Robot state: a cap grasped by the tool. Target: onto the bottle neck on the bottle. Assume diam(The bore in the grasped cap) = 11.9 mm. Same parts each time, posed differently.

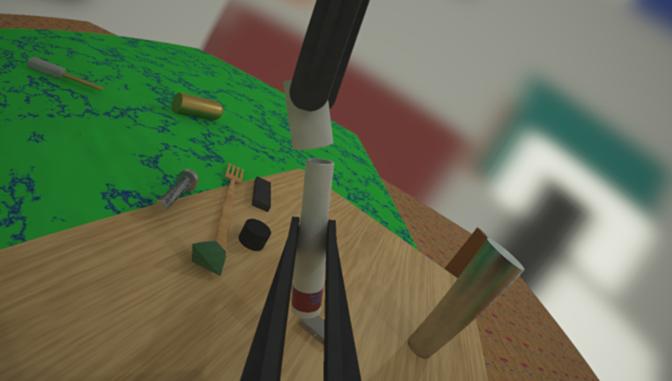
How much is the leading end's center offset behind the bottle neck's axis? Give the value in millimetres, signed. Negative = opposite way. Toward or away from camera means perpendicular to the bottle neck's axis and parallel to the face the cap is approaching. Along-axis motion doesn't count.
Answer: -0.2
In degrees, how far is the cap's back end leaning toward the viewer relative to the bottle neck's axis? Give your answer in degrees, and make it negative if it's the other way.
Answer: 1
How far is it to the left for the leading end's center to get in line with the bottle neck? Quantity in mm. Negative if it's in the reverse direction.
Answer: -3.5

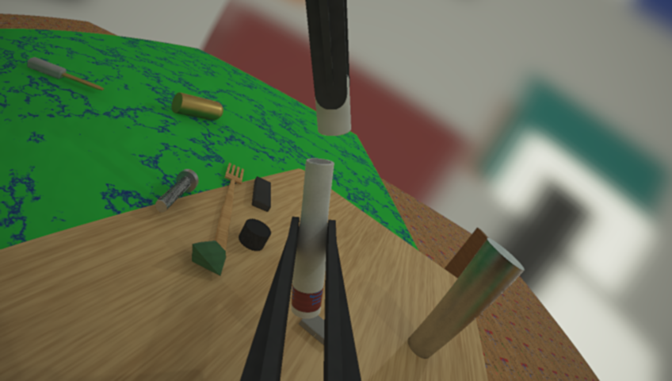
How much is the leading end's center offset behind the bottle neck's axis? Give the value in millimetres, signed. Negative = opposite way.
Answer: 30.2
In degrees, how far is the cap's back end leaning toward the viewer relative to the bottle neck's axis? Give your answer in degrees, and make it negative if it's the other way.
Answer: 16
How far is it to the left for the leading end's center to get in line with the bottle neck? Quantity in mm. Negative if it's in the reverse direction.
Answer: 4.8

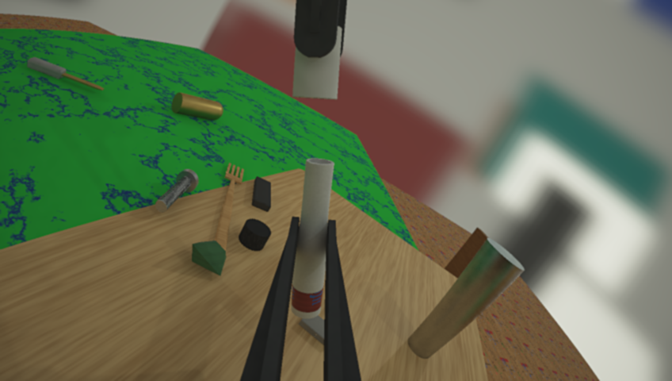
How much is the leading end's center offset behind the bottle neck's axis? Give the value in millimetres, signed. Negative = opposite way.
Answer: -7.0
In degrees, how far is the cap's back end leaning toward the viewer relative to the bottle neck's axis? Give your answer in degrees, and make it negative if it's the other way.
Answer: 0
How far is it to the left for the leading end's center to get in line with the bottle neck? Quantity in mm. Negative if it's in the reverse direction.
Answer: -4.6
